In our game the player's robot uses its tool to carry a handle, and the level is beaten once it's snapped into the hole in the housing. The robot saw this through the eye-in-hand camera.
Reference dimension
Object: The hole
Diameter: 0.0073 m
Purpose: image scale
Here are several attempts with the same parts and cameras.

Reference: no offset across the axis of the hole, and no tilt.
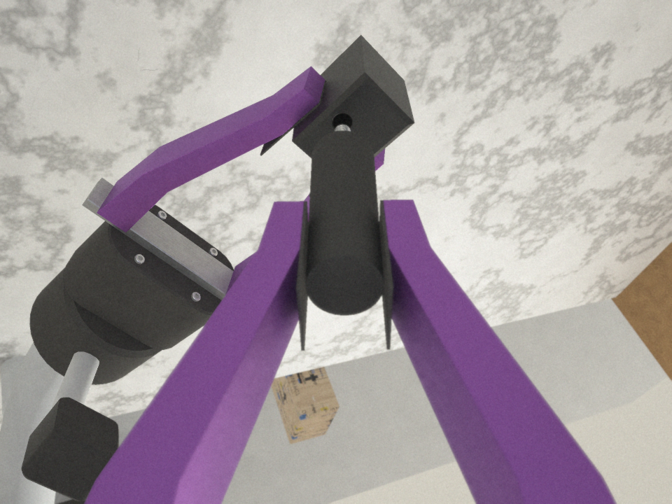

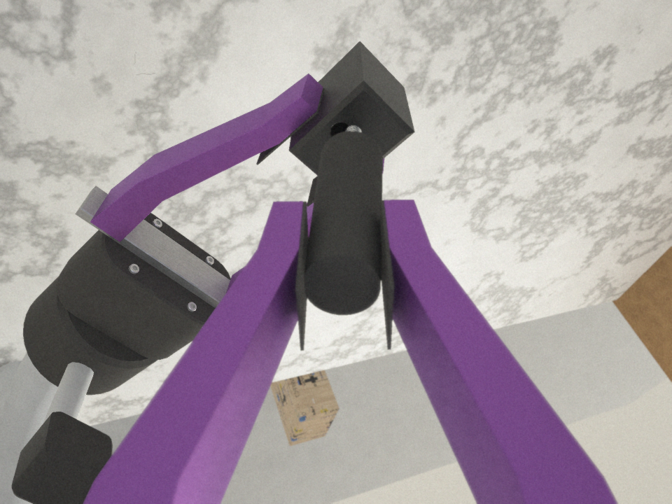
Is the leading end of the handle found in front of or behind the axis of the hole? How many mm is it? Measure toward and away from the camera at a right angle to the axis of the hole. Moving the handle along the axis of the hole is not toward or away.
0 mm
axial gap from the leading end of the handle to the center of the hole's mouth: 0 mm
